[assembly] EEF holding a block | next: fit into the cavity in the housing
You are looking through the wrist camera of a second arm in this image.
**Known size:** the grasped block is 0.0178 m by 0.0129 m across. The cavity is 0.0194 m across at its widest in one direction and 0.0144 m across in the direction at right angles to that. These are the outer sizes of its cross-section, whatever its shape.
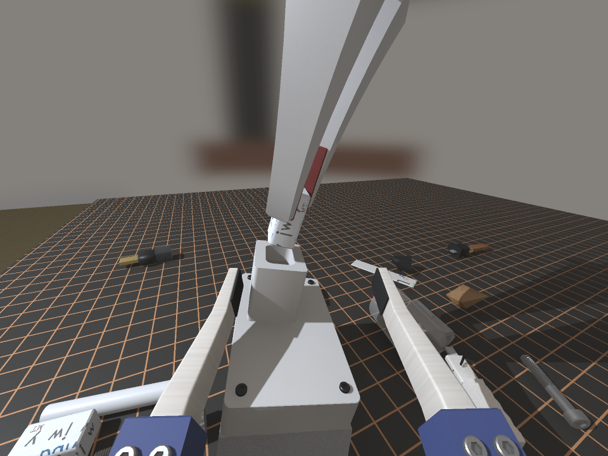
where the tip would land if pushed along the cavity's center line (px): [277, 252]
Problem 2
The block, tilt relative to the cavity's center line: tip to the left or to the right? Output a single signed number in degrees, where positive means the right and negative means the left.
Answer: -6
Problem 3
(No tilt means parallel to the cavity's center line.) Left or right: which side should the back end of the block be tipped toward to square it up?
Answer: Left
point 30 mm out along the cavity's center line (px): [290, 197]
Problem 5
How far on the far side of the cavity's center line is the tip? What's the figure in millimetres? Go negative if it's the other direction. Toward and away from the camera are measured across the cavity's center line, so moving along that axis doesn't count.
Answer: 2
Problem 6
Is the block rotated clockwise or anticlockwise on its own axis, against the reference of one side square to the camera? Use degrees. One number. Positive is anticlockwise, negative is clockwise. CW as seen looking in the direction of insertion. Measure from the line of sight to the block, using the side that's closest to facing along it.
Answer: 10
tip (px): [280, 239]
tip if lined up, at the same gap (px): [282, 241]
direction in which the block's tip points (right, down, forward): [-0.31, 0.89, 0.34]
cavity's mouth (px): [279, 254]
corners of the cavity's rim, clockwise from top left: [265, 244], [291, 247], [296, 265], [265, 262]
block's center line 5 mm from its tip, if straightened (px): [281, 230]
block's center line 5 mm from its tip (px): [282, 230]
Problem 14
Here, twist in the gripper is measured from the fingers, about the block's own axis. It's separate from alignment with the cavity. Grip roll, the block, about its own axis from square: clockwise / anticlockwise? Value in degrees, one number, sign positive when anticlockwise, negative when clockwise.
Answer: 26
